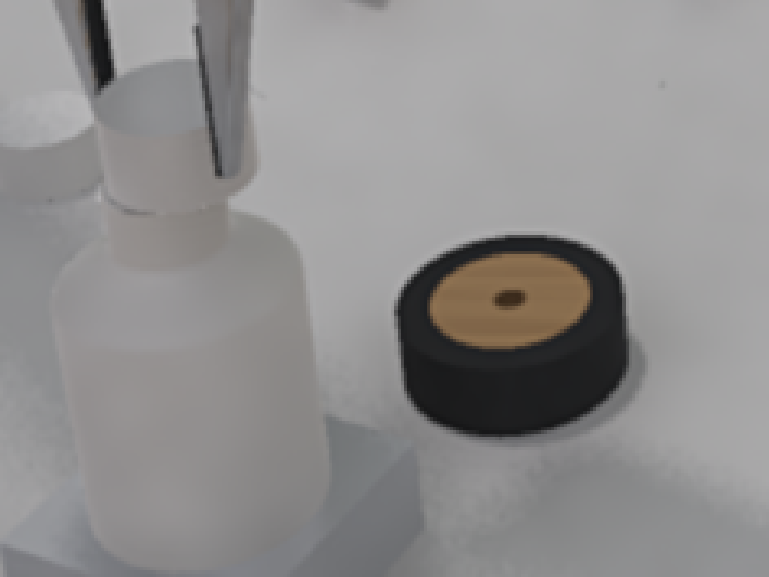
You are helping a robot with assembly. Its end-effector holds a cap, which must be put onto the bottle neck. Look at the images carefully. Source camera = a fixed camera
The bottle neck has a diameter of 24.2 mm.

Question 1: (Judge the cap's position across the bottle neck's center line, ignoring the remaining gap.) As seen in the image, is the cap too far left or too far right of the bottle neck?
Too far right
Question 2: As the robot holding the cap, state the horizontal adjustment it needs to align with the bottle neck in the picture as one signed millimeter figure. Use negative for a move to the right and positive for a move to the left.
+4.4 mm
